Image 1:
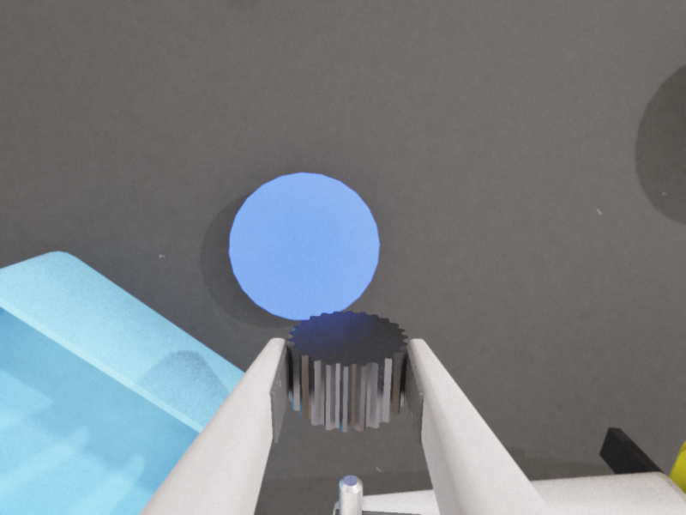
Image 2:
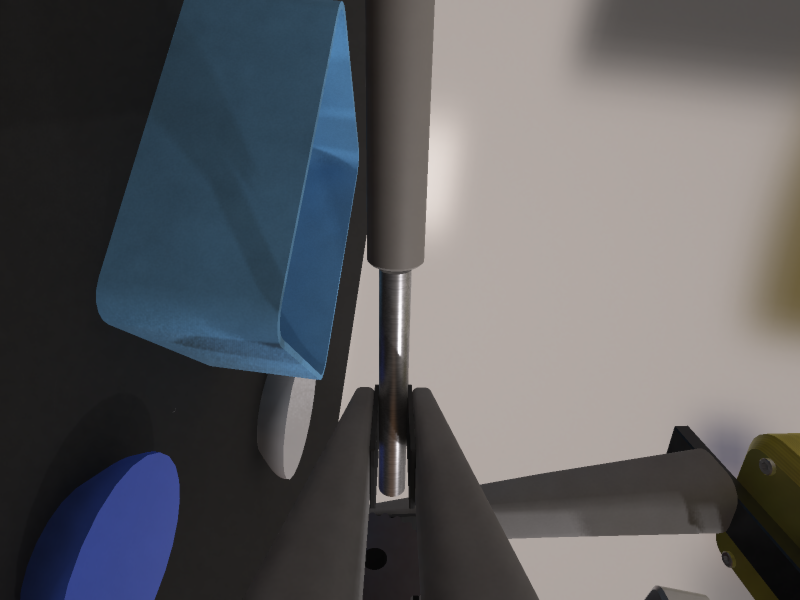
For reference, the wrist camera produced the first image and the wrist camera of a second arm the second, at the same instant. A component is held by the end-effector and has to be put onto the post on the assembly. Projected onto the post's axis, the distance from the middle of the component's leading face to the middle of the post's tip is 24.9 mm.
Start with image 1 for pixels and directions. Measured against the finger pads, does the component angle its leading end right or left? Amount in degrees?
1° left
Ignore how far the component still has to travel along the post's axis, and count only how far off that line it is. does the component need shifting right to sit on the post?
yes
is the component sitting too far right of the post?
no
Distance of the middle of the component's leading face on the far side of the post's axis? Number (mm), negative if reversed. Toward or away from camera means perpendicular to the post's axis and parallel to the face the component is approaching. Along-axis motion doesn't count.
4
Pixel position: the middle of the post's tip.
(350,480)
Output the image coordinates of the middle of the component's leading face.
(346,393)
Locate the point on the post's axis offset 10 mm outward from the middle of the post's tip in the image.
(351,450)
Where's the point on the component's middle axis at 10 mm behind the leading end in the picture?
(347,360)
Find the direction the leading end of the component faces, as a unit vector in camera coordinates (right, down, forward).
[-0.01, 0.96, 0.28]
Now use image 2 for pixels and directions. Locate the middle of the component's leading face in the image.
(374,558)
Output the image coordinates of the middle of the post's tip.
(391,490)
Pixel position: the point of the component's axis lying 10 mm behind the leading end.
(374,584)
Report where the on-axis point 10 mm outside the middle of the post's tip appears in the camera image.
(391,520)
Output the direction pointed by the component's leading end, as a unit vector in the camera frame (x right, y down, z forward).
[0.02, -0.92, -0.39]
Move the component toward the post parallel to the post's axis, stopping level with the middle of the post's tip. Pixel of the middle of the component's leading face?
(374,487)
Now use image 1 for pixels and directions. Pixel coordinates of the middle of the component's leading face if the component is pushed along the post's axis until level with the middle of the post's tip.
(346,469)
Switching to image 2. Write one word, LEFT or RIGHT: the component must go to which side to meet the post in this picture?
RIGHT
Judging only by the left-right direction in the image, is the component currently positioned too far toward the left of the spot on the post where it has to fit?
Yes
